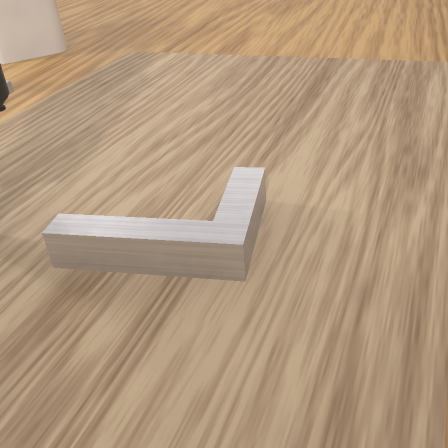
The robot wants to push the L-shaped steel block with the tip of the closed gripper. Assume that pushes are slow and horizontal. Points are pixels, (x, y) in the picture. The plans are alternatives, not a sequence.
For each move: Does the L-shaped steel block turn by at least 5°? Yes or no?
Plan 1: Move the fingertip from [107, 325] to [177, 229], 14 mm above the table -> No
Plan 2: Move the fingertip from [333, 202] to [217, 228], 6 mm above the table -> No
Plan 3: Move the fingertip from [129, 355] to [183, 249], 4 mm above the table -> No
